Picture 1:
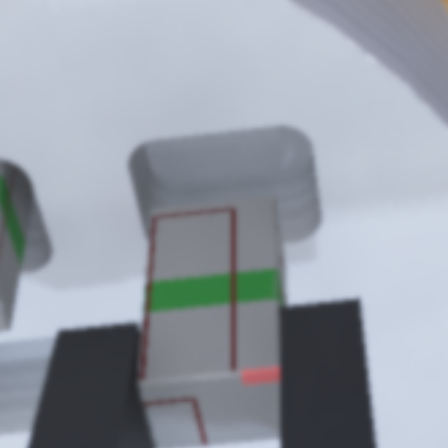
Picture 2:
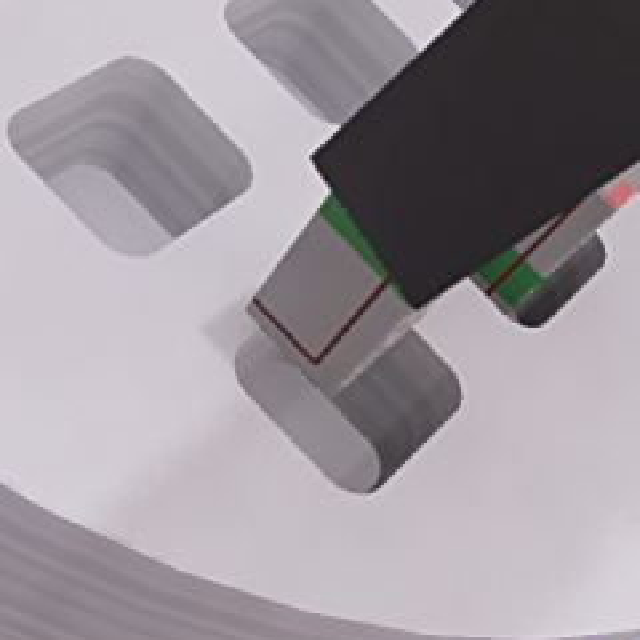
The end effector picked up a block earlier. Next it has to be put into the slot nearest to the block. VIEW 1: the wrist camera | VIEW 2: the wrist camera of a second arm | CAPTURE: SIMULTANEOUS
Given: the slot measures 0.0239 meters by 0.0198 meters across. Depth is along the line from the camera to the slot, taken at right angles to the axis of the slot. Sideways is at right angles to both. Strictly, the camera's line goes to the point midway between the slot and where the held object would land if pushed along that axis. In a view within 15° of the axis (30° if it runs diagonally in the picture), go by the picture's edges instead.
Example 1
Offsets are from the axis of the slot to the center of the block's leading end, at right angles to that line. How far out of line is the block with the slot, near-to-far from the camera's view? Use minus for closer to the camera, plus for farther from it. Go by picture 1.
+6.2 mm
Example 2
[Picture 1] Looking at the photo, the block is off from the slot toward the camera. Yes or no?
No
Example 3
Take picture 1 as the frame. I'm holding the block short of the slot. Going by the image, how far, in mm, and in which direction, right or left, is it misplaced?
1.1 mm, left
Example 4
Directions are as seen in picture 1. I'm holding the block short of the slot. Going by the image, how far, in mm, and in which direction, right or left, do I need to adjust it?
1.1 mm, right
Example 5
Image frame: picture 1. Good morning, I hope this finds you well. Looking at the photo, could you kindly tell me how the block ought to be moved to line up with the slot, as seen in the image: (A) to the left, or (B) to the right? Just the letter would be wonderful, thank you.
B
